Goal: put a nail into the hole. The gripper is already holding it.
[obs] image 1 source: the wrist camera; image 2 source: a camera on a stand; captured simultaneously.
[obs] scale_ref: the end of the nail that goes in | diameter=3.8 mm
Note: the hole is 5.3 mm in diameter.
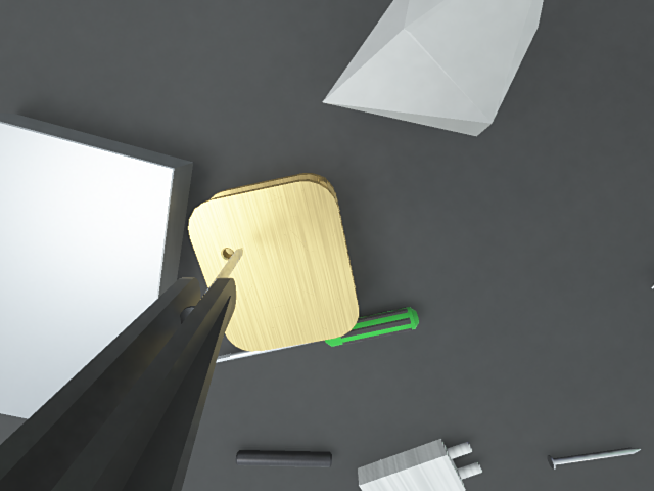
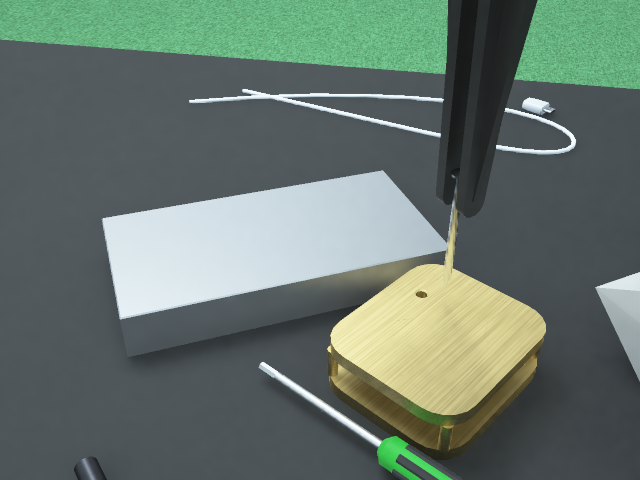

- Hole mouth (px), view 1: [227, 254]
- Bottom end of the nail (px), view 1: [242, 248]
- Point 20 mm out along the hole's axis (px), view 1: [215, 270]
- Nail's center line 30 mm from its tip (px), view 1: [223, 275]
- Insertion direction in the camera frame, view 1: [0.00, -0.34, 0.94]
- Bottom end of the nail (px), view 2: [445, 287]
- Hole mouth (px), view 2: [421, 293]
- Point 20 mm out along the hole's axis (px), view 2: [425, 259]
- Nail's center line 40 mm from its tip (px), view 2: [455, 215]
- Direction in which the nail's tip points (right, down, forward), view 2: [0.00, 0.82, 0.57]
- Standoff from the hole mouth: 7.0 mm
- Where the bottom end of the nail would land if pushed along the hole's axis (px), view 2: [443, 299]
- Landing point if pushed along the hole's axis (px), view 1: [245, 243]
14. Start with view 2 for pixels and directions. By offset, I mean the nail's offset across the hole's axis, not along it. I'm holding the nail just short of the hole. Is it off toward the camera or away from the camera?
It's off toward the camera.
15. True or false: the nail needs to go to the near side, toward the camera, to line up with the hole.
False
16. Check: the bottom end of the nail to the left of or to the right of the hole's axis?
Right
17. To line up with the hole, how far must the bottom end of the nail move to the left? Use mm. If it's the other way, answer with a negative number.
+10.5
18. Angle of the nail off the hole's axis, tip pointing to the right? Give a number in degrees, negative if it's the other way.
0
